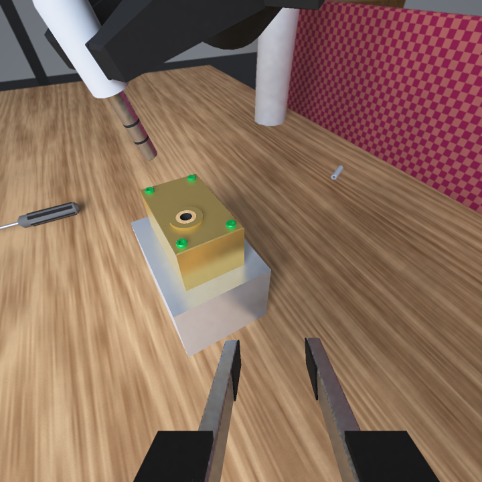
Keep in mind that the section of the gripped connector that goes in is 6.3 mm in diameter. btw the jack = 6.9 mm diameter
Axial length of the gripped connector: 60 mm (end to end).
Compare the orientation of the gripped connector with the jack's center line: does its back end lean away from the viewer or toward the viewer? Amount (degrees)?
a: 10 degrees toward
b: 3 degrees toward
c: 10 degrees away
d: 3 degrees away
a
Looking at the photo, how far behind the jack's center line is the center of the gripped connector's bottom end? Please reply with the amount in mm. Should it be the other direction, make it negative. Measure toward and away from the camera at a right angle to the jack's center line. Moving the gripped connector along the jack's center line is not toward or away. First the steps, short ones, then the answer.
Bottom at (151, 156), jack at (185, 216)
Gap along the axis ≈ 42.7 mm
Pushed straight in, it lands at (170, 229)
Its miss has a component of 9.5 px toward the viewer
Scale that way ≈ 1.15 px/mm
Offset = 9.5 / 1.15 = 8.3 mm
Answer: -8.3
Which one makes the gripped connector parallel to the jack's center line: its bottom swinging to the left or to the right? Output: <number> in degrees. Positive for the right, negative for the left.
-13
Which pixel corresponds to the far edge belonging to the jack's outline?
(185, 213)
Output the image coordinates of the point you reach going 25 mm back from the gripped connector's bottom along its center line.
(119, 100)
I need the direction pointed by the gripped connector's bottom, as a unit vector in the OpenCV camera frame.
[0.17, 0.51, 0.85]
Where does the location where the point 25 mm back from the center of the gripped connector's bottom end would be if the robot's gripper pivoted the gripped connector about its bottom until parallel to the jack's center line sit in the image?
(134, 92)
